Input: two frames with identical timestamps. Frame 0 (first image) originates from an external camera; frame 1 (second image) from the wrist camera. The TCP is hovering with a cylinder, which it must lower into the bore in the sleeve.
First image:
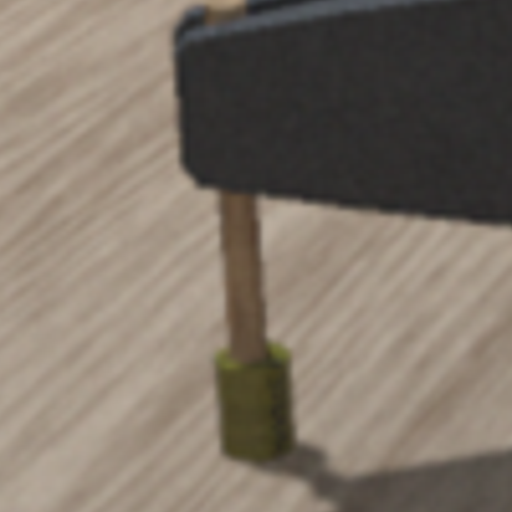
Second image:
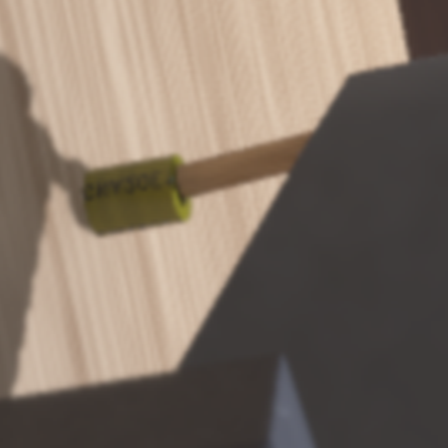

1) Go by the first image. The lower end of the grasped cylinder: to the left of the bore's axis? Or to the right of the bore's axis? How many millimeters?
0.4 mm left
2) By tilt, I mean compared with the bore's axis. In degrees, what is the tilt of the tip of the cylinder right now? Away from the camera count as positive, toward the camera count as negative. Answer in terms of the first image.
+5°
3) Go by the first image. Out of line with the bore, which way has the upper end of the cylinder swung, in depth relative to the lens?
Toward the lens
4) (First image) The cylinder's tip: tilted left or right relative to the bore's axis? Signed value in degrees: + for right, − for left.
0
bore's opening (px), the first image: (252, 354)
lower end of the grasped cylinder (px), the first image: (248, 354)
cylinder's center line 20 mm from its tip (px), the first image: (237, 190)
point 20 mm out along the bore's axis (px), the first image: (240, 185)
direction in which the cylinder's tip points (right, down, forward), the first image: [0.01, 0.92, 0.40]
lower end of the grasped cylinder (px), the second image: (183, 181)
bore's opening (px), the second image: (181, 187)
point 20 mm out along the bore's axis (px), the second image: (338, 160)
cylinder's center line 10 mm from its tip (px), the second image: (259, 162)
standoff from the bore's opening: 0.3 mm
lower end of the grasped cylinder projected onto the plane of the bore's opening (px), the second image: (180, 182)
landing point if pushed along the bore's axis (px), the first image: (248, 357)
